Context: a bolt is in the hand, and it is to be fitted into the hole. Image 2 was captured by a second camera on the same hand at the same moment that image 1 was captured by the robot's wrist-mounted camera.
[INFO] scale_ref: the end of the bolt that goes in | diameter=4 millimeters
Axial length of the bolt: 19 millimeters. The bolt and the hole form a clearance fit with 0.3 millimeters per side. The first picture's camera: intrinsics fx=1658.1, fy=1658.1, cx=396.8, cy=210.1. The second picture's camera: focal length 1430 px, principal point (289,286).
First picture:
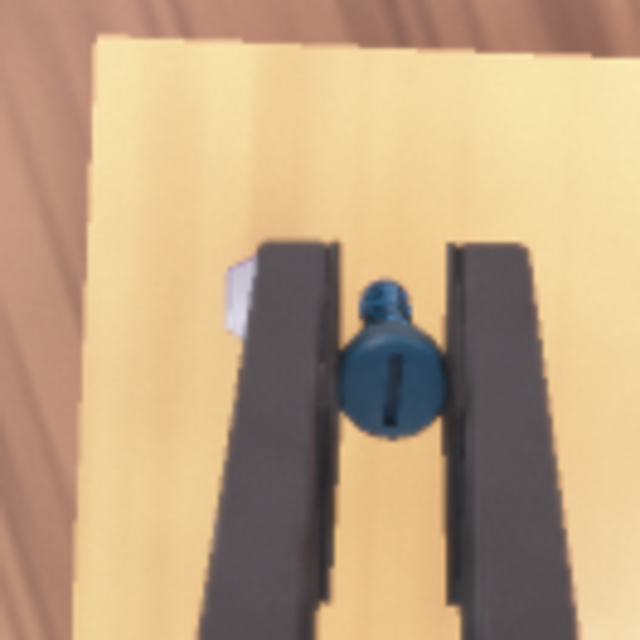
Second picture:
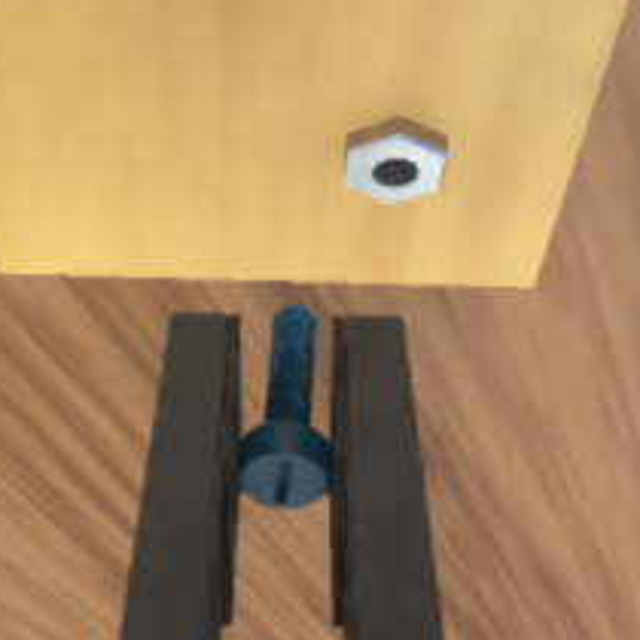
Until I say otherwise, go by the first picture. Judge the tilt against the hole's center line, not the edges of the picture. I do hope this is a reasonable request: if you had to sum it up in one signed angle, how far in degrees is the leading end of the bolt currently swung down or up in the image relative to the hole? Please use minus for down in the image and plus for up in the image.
+14.9°
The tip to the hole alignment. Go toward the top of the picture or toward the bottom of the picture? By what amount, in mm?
down, 1 mm
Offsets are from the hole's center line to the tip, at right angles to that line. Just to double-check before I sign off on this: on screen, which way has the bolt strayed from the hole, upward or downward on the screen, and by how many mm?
Upward, 1 mm
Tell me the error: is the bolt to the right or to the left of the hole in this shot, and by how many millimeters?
To the right, 9 millimeters
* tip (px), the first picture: (384,301)
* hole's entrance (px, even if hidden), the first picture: (278,302)
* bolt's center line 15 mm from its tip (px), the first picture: (391,370)
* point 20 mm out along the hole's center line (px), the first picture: (259,318)
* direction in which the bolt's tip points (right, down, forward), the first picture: [-0.04, -0.26, 0.96]
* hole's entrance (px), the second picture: (395,172)
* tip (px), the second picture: (294,320)
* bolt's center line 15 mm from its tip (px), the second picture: (285,448)
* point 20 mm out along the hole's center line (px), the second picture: (403,357)
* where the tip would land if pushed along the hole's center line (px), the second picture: (295,179)
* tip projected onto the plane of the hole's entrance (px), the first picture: (386,290)
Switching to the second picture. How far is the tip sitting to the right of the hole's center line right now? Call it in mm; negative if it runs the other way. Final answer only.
-9
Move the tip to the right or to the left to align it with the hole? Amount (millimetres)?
right, 9 mm
